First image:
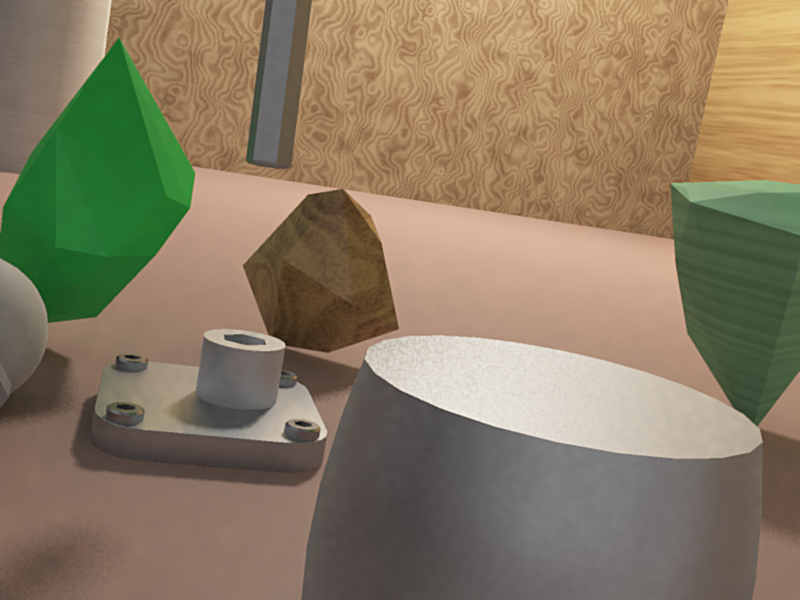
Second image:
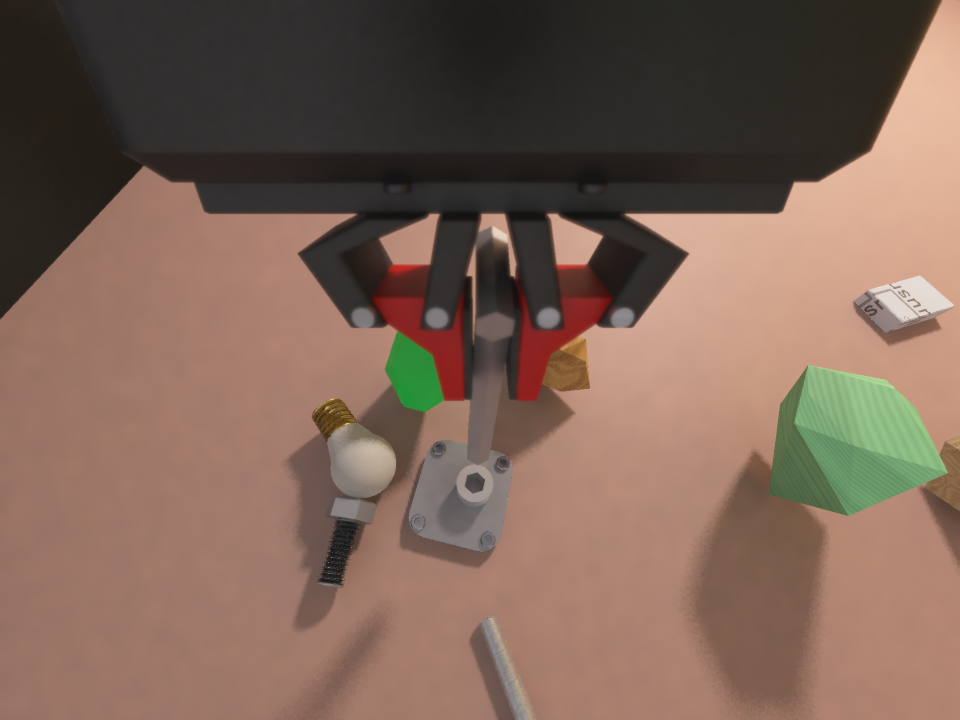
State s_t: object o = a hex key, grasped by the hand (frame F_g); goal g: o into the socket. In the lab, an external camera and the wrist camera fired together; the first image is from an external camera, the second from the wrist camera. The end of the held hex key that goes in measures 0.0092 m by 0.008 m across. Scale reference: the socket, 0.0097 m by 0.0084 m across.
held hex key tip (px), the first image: (268, 166)
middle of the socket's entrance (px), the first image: (244, 339)
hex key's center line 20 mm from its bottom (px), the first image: (280, 66)
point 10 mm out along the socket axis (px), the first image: (252, 291)
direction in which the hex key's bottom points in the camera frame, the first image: [-0.13, 0.99, 0.03]
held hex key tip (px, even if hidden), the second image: (477, 454)
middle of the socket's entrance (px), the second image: (474, 482)
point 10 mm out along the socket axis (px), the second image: (475, 477)
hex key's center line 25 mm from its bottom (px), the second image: (481, 421)
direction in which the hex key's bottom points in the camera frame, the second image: [-0.05, 0.61, 0.79]
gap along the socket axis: 0.0351 m
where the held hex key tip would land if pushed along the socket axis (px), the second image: (475, 476)
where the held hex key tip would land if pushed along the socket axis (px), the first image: (242, 336)

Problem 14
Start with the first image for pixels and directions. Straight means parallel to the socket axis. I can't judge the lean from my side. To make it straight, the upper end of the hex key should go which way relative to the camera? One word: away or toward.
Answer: toward

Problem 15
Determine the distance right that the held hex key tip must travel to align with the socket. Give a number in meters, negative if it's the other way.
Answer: 0.0005

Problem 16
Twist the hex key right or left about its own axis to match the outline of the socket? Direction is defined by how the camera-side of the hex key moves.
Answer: left

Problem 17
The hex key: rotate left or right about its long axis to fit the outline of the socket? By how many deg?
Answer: 13° left

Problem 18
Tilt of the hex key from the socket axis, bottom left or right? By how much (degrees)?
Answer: 1° right

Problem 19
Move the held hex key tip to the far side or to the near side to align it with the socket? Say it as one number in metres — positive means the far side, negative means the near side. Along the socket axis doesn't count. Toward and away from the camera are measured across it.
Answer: -0.0029

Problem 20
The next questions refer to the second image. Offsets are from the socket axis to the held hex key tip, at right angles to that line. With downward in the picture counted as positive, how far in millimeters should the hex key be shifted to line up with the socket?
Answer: +2.9 mm

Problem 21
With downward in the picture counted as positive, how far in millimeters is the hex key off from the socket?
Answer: -2.9 mm
